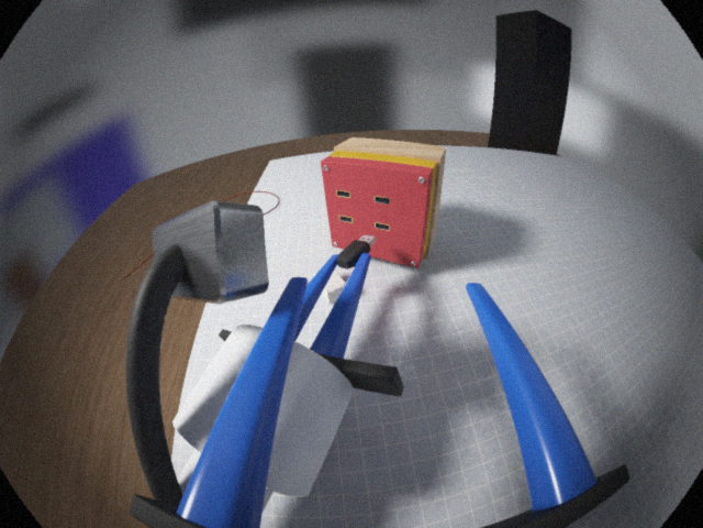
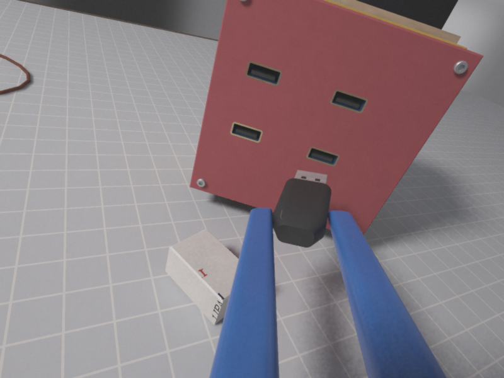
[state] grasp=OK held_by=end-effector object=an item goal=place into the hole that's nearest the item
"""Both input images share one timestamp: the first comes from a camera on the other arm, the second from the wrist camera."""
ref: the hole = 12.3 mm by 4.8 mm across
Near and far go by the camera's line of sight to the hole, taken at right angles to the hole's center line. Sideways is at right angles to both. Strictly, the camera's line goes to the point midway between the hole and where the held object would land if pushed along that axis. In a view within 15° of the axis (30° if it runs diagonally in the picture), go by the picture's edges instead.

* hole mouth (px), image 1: x=382, y=226
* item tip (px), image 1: x=370, y=237
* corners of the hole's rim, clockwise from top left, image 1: x=375, y=222, x=388, y=225, x=388, y=230, x=375, y=227
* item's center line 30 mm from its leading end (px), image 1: x=349, y=258
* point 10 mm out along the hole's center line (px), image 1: x=377, y=232
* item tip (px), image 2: x=311, y=176
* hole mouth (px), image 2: x=322, y=156
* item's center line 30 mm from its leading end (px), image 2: x=299, y=220
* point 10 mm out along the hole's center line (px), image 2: x=324, y=167
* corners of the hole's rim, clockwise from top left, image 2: x=311, y=147, x=338, y=156, x=333, y=165, x=307, y=157
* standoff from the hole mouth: 0.016 m
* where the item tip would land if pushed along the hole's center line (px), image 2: x=310, y=158
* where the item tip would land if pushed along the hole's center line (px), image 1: x=377, y=227
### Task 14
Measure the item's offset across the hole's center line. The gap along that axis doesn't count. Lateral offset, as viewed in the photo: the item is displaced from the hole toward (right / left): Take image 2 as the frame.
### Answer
Left
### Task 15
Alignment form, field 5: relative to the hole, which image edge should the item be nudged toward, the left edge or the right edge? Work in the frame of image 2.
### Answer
Right edge
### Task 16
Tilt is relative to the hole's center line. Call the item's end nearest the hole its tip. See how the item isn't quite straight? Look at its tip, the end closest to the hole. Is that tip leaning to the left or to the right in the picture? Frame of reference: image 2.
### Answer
Right
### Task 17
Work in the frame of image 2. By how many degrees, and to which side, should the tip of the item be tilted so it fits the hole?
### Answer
9° to the left
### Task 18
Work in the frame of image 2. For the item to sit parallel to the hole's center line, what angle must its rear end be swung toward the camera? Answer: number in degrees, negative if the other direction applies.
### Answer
-4
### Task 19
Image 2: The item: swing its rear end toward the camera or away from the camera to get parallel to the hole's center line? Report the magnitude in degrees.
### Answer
away, 4 deg
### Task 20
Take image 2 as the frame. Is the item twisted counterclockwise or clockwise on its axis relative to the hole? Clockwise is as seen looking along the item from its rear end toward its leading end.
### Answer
counterclockwise
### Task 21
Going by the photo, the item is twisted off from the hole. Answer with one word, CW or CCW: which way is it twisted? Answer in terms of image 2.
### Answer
CCW
